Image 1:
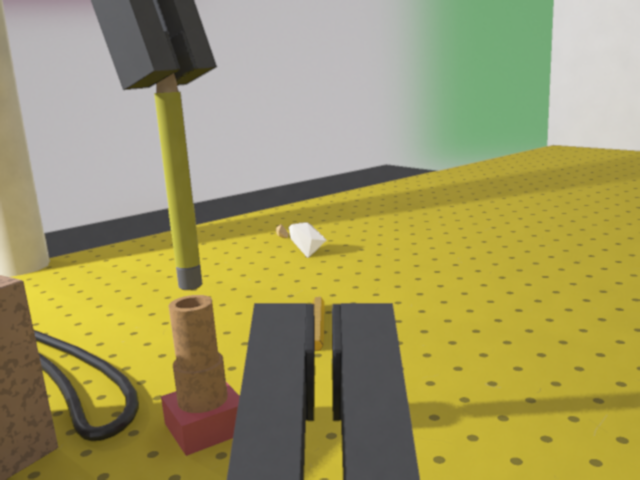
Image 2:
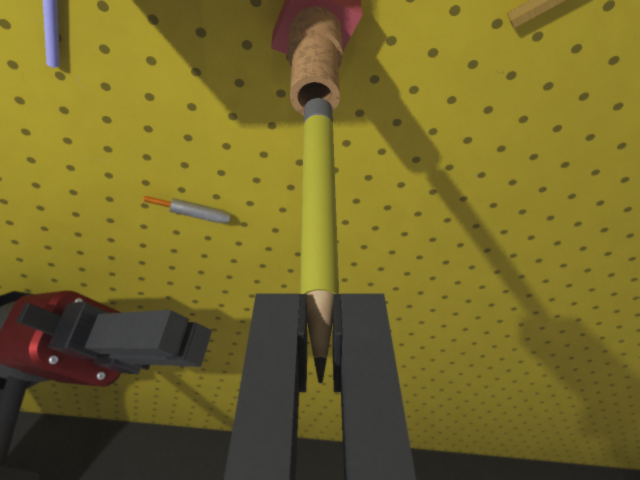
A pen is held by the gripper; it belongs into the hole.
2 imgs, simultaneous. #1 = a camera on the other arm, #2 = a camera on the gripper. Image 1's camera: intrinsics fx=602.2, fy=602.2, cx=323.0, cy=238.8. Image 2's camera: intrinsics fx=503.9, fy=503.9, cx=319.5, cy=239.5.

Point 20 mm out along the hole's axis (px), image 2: (314, 129)
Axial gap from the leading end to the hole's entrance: 7.2 mm
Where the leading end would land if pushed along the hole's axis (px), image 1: (192, 301)
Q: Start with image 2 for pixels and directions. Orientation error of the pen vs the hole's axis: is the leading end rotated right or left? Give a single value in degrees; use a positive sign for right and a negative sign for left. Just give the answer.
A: 0
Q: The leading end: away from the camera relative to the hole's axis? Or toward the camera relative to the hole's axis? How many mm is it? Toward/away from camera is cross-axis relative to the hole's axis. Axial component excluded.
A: 0.0 mm
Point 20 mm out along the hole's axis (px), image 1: (185, 261)
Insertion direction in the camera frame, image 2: [0.00, -0.78, 0.63]
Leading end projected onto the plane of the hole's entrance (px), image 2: (318, 97)
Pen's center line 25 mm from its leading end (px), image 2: (318, 151)
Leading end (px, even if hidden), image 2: (318, 108)
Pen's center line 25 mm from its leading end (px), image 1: (184, 234)
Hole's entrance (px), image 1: (190, 302)
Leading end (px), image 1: (190, 287)
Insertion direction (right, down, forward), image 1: [0.06, 0.96, 0.28]
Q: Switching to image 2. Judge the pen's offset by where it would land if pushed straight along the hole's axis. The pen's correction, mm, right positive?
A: -1.4 mm
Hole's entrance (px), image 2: (314, 97)
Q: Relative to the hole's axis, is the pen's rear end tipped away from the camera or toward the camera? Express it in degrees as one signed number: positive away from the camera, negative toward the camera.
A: 0
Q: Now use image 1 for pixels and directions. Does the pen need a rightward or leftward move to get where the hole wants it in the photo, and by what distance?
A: Leftward, 1.0 mm
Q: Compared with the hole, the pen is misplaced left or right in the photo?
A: Right
